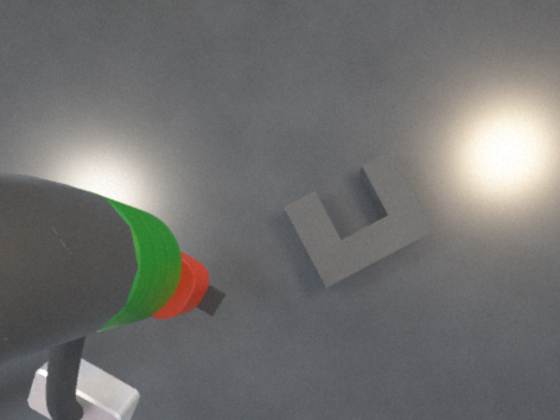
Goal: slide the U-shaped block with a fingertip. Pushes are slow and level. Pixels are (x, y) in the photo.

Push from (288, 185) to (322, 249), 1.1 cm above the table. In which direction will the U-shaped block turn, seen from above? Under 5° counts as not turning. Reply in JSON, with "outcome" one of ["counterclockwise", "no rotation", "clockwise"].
{"outcome": "counterclockwise"}
